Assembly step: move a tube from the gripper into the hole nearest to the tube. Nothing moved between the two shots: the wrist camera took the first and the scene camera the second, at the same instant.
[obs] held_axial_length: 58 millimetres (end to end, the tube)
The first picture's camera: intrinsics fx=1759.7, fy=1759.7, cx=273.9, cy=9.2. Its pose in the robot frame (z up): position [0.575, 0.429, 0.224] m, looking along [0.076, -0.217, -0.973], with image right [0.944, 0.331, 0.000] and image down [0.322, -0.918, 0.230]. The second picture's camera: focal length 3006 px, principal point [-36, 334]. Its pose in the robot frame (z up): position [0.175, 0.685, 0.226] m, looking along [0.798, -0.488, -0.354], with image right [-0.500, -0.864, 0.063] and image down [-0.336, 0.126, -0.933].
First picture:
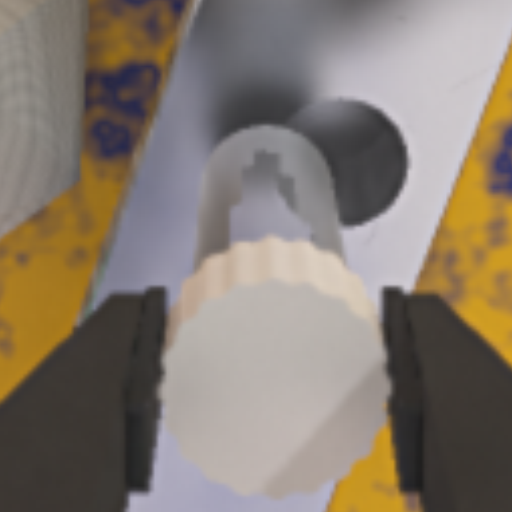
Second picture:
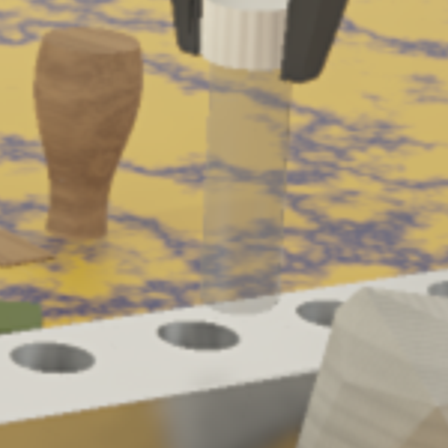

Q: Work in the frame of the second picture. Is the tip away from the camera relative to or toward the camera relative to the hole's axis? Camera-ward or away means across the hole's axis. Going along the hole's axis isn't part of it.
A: Toward
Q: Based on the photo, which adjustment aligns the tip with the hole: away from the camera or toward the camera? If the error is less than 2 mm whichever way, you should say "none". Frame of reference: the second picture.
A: Away
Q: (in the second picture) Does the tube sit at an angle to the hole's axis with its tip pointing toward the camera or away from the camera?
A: Away
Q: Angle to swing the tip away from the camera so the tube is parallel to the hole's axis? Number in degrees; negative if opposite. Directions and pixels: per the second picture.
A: -2
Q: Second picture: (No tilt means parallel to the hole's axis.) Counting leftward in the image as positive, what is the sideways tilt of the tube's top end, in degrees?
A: 3°
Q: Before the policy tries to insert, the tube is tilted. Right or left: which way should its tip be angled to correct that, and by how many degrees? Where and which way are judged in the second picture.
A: Left, 3 degrees
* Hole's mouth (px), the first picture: [340, 163]
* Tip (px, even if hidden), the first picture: [266, 187]
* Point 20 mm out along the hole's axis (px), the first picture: [347, 223]
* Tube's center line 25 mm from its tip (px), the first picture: [269, 257]
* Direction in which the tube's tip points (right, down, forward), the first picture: [-0.02, -0.17, 0.98]
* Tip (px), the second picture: [239, 301]
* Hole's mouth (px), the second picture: [198, 335]
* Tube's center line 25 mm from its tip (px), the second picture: [246, 174]
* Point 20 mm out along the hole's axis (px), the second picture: [208, 234]
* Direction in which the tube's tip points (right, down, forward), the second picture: [-0.01, 0.92, 0.39]
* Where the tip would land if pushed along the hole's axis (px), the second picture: [234, 348]
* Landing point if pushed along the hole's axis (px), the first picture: [266, 161]
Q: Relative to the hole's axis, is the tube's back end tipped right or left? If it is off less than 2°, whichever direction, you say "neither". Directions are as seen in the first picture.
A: neither
